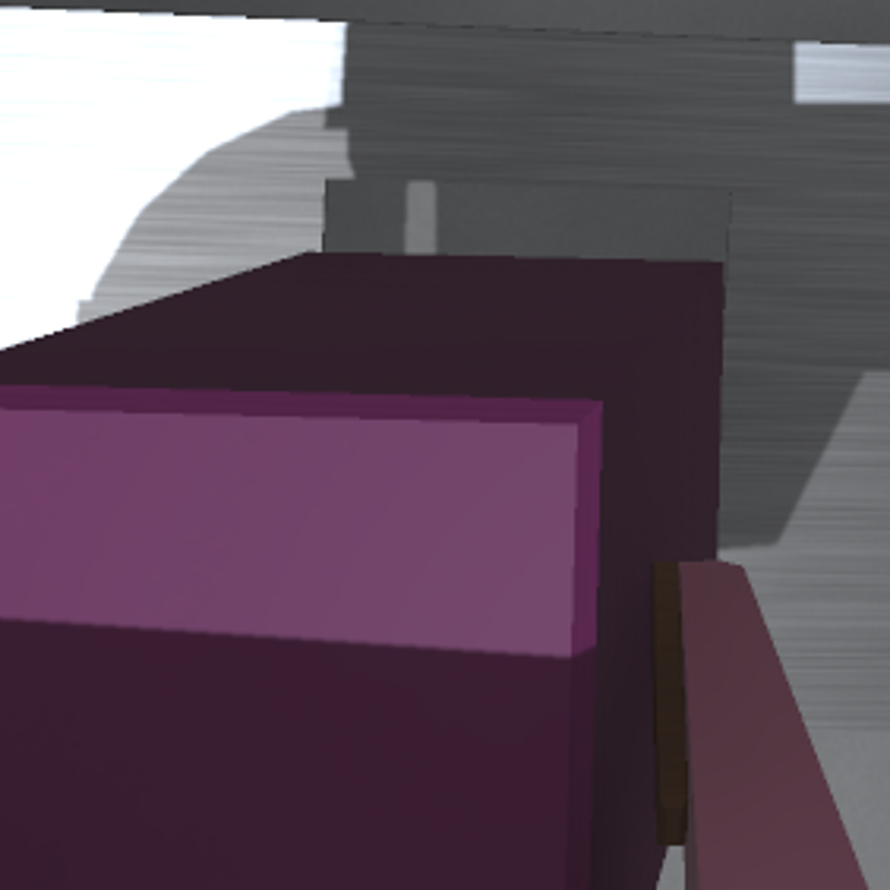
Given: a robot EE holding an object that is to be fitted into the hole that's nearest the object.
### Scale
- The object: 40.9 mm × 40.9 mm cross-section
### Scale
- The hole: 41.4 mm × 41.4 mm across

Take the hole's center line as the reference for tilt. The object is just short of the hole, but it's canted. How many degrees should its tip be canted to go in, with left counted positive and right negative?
+9°
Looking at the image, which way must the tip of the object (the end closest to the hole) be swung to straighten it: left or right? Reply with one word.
left
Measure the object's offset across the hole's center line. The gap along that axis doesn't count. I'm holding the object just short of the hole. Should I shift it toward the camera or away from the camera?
I should shift it toward the camera.
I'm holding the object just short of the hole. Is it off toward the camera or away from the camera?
It's off away from the camera.
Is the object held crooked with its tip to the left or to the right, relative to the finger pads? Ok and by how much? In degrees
Right, 9°
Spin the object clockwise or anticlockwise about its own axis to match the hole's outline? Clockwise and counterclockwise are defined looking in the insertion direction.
Clockwise
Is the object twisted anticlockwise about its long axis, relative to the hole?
Yes
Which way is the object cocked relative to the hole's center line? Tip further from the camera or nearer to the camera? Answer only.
Further
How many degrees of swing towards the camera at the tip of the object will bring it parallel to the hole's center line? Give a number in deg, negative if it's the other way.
6
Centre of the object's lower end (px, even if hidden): (511, 466)
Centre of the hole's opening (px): (521, 383)
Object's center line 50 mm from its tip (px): (379, 603)
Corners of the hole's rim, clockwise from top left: (324, 178), (731, 192), (710, 580), (308, 575)
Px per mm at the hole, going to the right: 9.7
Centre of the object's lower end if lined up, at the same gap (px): (516, 420)
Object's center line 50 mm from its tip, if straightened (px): (482, 691)
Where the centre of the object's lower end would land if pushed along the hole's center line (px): (516, 426)
